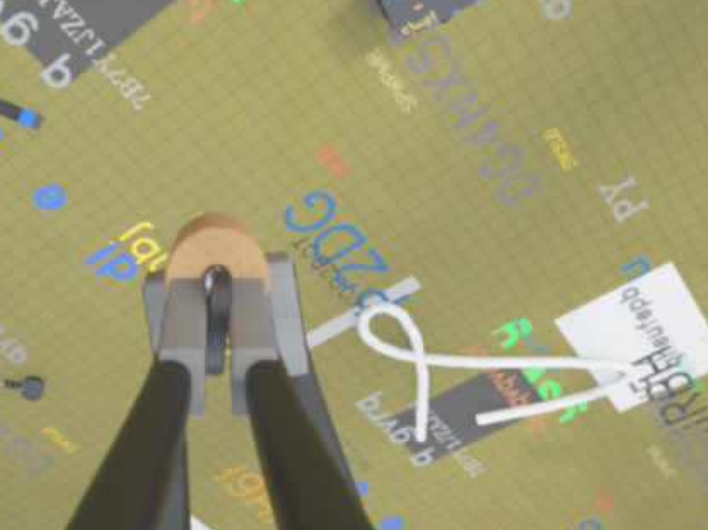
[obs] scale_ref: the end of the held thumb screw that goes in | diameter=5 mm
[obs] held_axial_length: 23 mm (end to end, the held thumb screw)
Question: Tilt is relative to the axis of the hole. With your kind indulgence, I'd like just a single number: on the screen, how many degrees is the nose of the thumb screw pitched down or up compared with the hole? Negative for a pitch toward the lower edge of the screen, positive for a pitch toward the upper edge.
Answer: +11.2°

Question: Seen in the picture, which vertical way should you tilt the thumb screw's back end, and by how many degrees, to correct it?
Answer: Up, 11.2°
